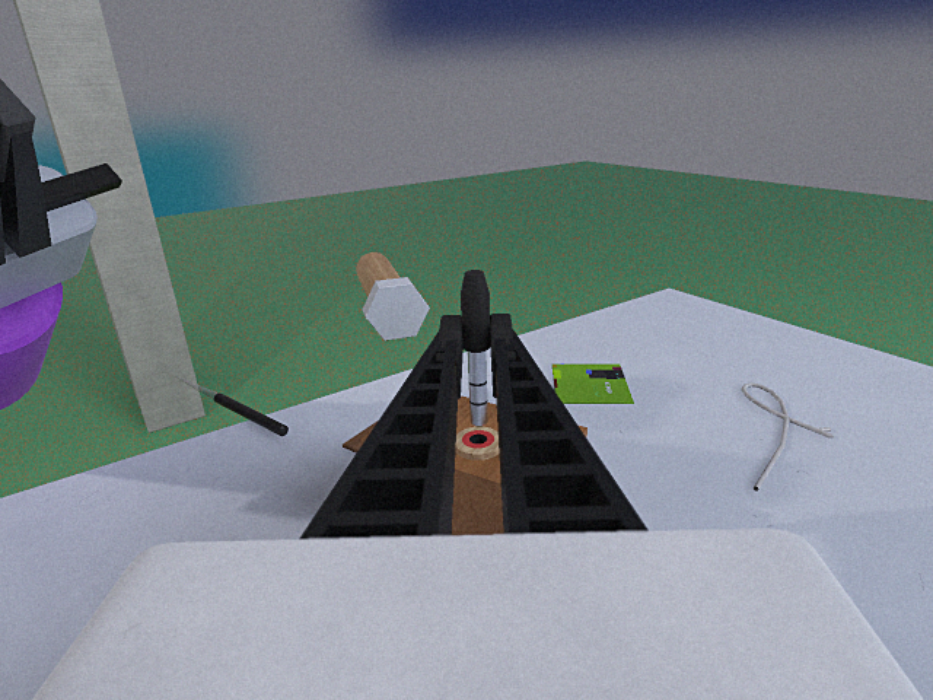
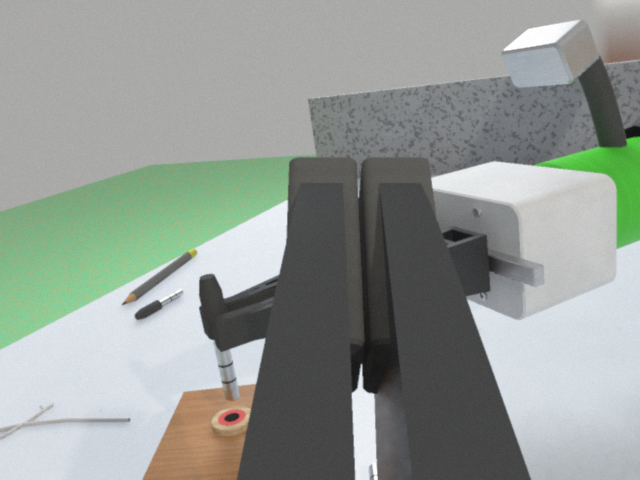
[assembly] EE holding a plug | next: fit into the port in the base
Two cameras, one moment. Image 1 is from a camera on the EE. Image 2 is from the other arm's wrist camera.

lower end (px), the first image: (479, 423)
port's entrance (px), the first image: (478, 439)
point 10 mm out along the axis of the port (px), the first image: (477, 415)
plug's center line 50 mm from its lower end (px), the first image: (474, 289)
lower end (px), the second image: (232, 398)
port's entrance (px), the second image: (231, 417)
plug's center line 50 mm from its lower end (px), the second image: (209, 289)
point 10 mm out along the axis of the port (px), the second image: (227, 396)
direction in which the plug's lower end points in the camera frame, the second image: [0.14, 0.95, 0.29]
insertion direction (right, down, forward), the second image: [0.14, 0.95, 0.29]
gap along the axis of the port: 8 mm
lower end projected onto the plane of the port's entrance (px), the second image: (236, 414)
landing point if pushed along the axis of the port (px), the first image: (479, 442)
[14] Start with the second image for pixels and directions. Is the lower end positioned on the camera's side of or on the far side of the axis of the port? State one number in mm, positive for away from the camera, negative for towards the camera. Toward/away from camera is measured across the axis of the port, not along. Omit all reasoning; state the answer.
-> 1
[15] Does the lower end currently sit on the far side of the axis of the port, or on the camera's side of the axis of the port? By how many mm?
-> far side, 1 mm
